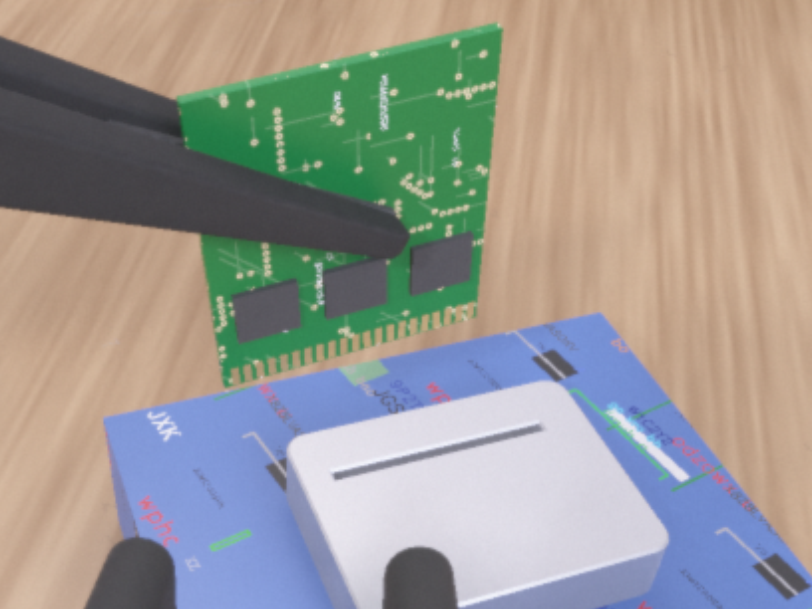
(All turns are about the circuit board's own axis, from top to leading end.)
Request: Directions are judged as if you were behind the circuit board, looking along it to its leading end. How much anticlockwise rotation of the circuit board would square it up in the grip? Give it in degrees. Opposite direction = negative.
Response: 0.4

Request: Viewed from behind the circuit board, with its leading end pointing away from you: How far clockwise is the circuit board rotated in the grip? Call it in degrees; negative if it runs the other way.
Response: 0.4

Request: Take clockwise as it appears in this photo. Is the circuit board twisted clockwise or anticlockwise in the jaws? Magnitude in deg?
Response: 0.4° clockwise

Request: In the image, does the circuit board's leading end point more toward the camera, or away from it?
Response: Away
